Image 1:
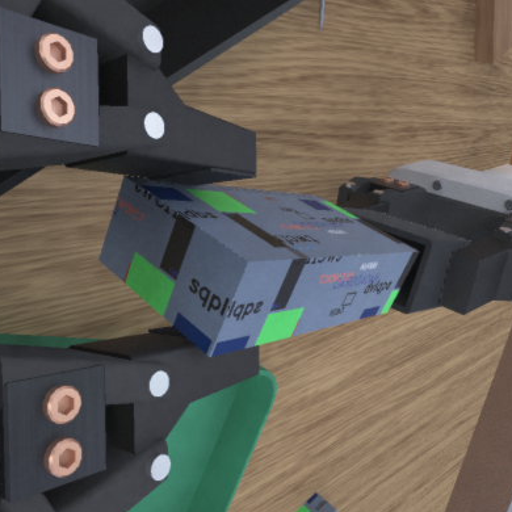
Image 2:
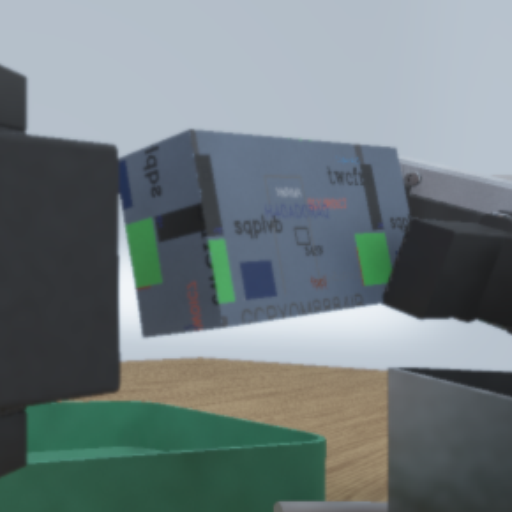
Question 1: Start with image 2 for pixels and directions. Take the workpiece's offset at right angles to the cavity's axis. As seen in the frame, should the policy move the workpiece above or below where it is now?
Below

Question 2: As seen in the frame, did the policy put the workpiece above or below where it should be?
Above

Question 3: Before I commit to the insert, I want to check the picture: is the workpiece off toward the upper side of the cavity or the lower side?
It's off toward the upper side in the picture.

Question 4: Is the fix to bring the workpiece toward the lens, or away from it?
Away from the lens, 4 mm.

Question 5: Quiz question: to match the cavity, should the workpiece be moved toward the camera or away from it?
Away from it

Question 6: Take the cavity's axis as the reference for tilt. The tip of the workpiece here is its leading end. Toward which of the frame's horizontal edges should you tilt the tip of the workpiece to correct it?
Toward the top edge
